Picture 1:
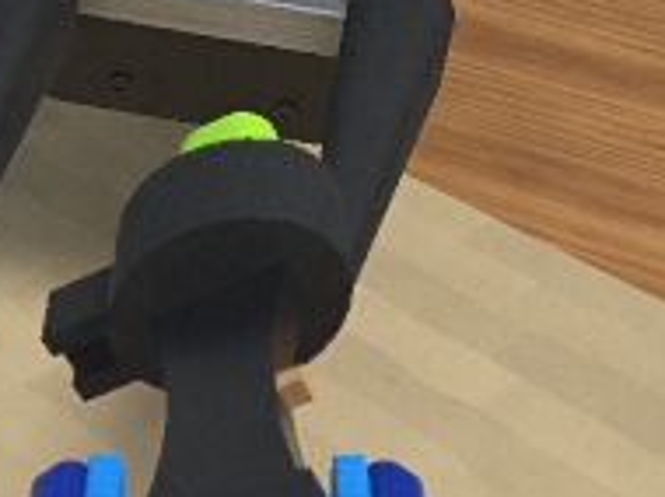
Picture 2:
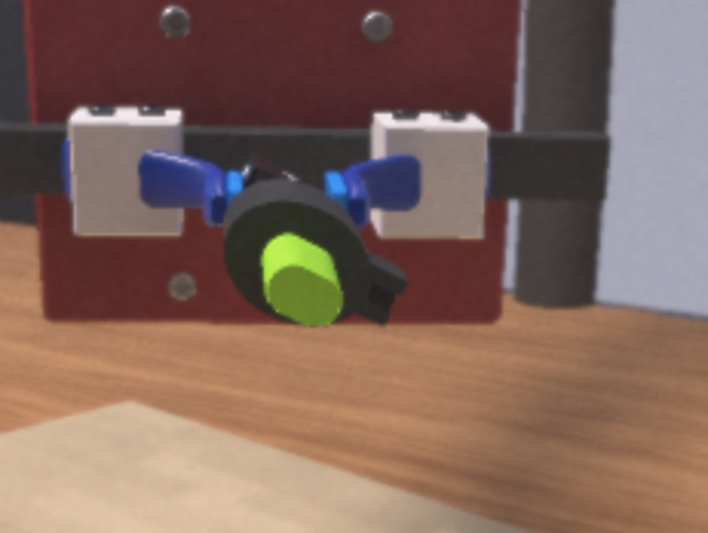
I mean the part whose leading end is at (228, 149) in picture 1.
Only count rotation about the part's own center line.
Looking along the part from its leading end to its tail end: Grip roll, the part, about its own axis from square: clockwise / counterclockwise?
clockwise
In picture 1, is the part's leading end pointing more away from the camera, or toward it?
away
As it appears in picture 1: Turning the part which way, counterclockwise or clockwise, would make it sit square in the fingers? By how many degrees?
clockwise, 27 degrees
